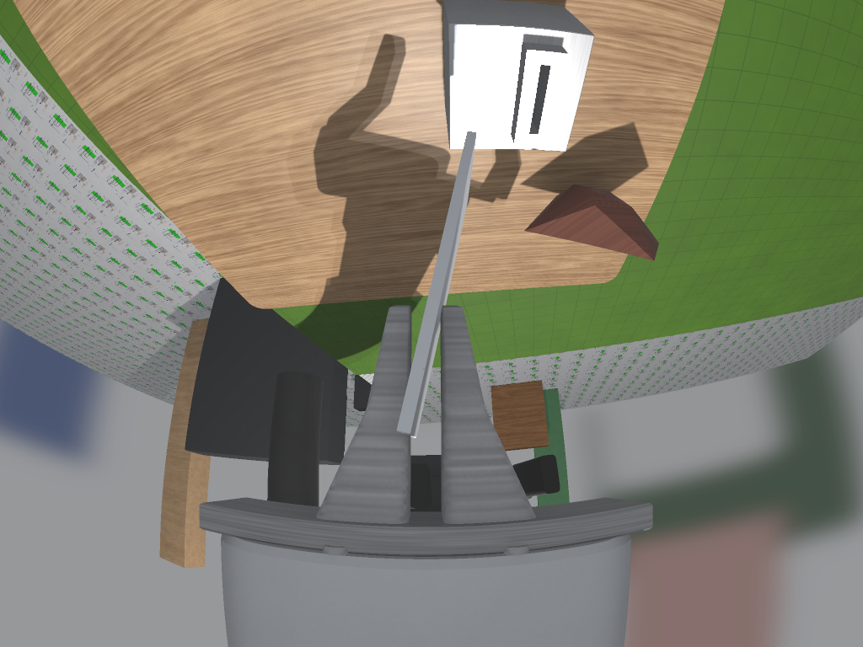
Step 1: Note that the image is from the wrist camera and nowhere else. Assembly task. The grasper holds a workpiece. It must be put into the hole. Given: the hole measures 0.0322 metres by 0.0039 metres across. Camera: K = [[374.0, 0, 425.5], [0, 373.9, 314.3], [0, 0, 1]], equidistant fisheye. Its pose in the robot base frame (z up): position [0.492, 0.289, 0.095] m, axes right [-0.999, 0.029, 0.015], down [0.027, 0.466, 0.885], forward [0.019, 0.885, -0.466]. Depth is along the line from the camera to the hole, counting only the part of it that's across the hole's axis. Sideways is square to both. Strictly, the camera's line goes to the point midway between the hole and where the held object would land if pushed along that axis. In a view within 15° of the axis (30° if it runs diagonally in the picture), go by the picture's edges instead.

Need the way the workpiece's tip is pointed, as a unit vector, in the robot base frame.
[-0.23, -0.12, -0.96]

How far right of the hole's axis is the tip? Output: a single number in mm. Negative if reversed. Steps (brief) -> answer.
Tip at [467, 168], hole at [539, 101]
Gap along the axis ≈ 41.1 mm
Pushed straight in, it lands at [457, 101]
Its miss has a component of 78.5 px left
Scale that way ≈ 2.6 px/mm
Offset = 78.5 / 2.6 = 30.2 mm
=> -30.2

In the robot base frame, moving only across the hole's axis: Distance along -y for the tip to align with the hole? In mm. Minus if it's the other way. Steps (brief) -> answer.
Move right ≈ 30.2 mm, along [-0.93, -0.35, 0.00]
Move farther from the camera ≈ 9.6 mm, along [-0.35, 0.93, 0.00]
y: 30.2 × -0.35 + 9.6 × 0.93 = -1.6 mm
=> 1.6

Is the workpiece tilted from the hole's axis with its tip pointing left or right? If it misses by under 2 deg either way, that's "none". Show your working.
Tip at [467, 168]
50 mm back along its center line: [433, 325]
If it were straight, that would be at [485, 318]
The difference has a component of 55.4 px left
At about 4.23 px/mm, that's 55.4 / 4.23 = 13.1 mm
Its rear end leans asin(13.1 / 50) = 15° that way, so its tip points right
=> right

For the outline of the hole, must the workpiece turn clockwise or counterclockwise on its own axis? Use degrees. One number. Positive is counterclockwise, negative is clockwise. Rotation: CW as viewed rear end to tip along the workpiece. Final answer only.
3

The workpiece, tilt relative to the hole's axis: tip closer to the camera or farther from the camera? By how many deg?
2 deg closer

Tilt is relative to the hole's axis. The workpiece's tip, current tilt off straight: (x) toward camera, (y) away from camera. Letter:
x
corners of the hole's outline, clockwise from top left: [540, 64], [550, 65], [538, 134], [529, 133]
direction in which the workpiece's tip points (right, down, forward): [0.21, -0.92, 0.34]
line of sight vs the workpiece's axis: 47 deg
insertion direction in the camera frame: [-0.02, -0.88, 0.47]
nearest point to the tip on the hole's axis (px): [569, 167]
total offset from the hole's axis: 31.7 mm
